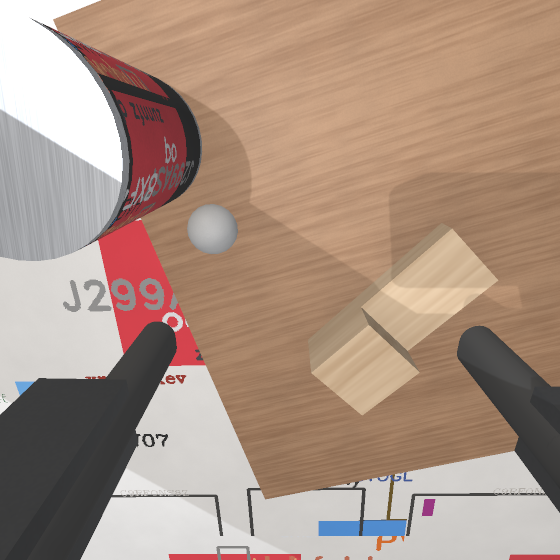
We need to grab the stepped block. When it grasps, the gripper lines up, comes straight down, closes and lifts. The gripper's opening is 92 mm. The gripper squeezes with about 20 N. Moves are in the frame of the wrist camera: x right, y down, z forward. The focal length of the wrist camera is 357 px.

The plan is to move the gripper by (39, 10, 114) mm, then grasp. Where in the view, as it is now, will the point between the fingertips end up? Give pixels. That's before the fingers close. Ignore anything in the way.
(357, 326)

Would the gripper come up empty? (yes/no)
yes

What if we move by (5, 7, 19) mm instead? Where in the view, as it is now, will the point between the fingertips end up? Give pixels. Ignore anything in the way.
(324, 351)
